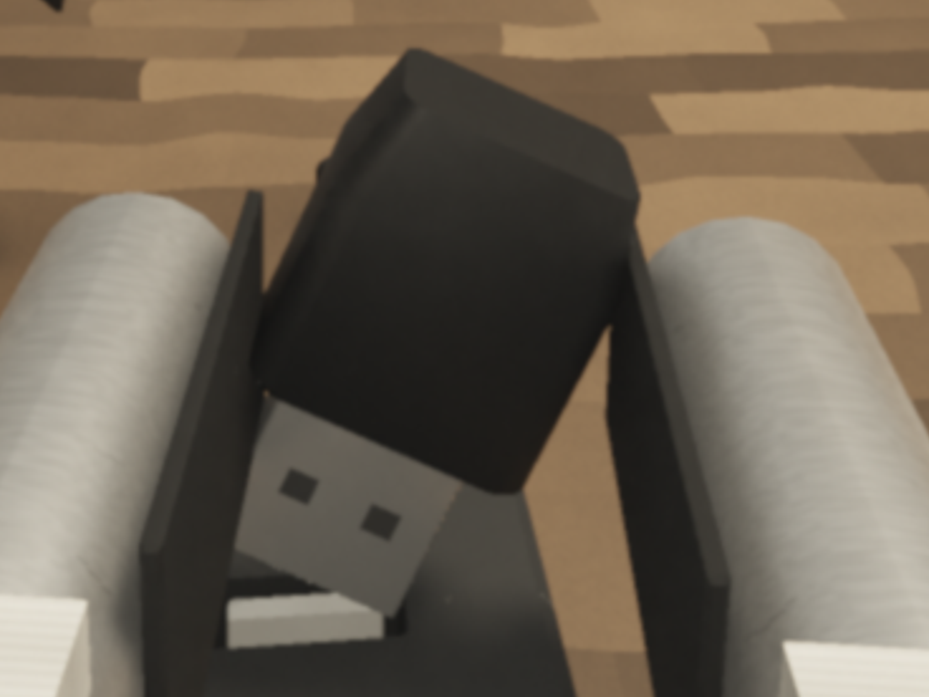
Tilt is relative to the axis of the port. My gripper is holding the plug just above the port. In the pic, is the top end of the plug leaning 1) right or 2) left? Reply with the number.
1
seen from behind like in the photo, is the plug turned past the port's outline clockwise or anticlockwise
clockwise
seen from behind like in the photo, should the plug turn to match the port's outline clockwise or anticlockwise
anticlockwise
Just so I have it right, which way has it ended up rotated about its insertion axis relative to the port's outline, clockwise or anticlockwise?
Clockwise
